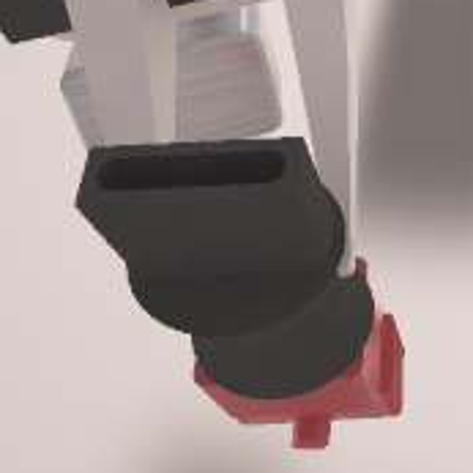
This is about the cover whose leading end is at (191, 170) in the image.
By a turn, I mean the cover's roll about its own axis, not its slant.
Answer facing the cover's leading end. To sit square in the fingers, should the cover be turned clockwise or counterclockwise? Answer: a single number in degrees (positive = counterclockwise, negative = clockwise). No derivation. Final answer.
14.1

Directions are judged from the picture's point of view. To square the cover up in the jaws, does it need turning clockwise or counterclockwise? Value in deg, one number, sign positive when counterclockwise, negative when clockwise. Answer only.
14.1

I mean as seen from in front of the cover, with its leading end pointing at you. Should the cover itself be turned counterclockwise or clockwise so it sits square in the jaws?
counterclockwise
